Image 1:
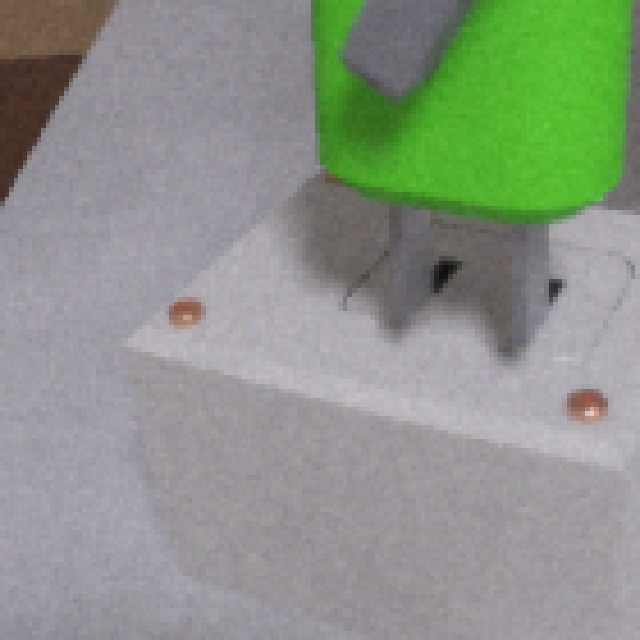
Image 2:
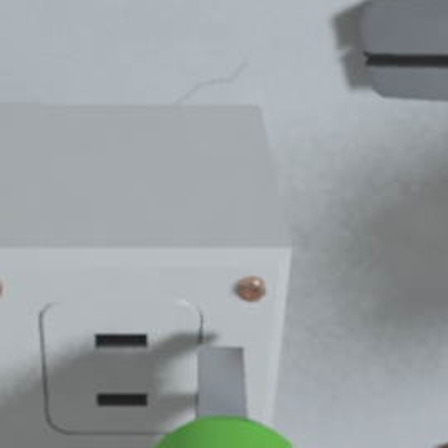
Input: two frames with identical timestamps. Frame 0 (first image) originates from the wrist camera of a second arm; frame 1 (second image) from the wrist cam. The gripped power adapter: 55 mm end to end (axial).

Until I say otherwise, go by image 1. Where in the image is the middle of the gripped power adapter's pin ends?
(470, 323)
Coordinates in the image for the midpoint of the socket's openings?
(491, 285)
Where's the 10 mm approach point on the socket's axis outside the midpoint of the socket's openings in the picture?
(489, 207)
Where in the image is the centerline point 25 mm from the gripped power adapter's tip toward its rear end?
(468, 88)
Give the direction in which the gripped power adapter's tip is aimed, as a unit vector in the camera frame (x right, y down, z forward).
[-0.03, 0.91, 0.41]
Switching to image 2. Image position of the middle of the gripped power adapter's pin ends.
(218, 378)
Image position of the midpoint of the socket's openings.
(121, 370)
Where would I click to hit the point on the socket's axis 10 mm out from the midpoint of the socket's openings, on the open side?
(120, 429)
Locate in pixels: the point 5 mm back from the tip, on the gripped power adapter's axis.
(219, 408)
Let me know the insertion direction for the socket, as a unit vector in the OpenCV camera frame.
[0.00, -0.50, 0.87]
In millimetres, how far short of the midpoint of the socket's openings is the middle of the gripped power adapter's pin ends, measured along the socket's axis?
4.2 mm
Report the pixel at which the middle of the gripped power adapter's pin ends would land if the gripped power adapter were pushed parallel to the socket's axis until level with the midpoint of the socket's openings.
(215, 355)
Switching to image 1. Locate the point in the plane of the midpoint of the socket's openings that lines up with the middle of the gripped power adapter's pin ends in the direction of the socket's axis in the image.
(471, 357)
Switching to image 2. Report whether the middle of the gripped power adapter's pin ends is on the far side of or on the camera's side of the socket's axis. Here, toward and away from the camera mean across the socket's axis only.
Camera's side
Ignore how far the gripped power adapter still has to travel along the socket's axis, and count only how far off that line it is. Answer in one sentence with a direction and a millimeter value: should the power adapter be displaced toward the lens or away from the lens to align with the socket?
It should be displaced 2.7 mm away from the lens.
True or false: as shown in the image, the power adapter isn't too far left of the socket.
True
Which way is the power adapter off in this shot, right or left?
It's off to the right.
